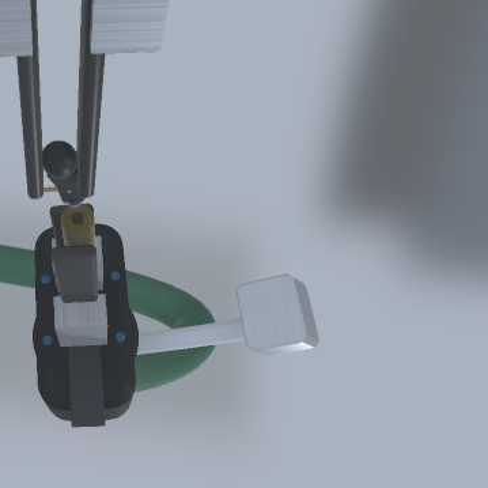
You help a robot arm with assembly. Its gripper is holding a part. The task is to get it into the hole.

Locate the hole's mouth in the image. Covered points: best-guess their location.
[77, 218]

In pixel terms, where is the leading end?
[75, 204]

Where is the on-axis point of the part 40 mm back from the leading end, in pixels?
[60, 164]

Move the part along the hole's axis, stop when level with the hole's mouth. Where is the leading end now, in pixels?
[77, 218]

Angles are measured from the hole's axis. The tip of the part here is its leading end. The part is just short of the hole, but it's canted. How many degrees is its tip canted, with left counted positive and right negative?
-4°

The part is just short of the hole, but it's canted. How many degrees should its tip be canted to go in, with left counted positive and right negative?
+4°

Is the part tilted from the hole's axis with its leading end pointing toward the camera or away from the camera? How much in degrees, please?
Away, 8 degrees
